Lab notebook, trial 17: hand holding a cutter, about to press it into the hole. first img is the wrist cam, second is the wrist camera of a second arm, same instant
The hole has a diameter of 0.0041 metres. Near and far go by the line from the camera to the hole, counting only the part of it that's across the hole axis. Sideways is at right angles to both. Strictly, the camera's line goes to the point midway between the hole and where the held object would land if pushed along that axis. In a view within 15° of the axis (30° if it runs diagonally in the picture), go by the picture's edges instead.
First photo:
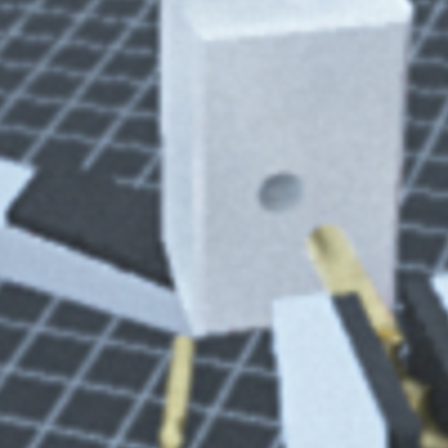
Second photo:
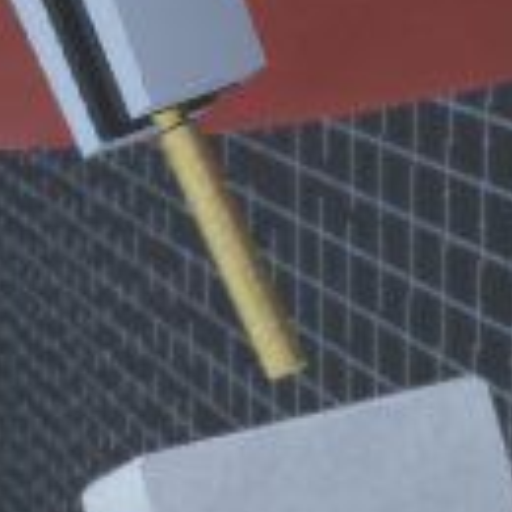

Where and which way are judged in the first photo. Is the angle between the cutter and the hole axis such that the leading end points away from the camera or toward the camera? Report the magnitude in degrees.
12 degrees away
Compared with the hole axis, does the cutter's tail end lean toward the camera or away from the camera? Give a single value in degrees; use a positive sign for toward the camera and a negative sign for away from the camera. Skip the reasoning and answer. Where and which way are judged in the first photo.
12
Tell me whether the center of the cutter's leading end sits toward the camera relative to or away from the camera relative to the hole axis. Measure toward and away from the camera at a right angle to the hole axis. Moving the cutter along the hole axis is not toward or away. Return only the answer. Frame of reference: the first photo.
Away
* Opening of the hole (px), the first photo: (281, 193)
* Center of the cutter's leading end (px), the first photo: (326, 242)
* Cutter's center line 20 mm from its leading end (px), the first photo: (373, 333)
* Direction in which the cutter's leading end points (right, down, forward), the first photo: [-0.05, -0.37, 0.93]
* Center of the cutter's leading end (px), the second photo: (289, 372)
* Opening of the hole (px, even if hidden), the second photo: (289, 426)
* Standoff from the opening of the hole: 4.6 mm
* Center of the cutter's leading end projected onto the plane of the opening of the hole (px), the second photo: (304, 425)
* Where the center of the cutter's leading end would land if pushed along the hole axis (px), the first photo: (313, 215)
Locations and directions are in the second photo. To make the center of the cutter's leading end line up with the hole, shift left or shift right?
Left
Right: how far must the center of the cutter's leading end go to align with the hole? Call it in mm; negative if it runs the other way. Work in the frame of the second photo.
-1.2
